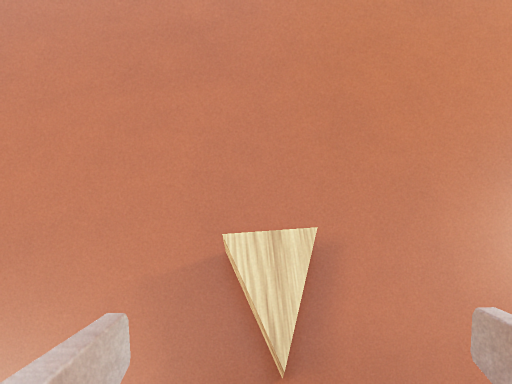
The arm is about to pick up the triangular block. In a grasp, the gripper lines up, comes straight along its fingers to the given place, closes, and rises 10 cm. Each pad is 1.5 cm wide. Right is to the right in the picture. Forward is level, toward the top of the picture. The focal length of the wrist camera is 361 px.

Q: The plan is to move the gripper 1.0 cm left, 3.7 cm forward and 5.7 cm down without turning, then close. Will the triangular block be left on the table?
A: No
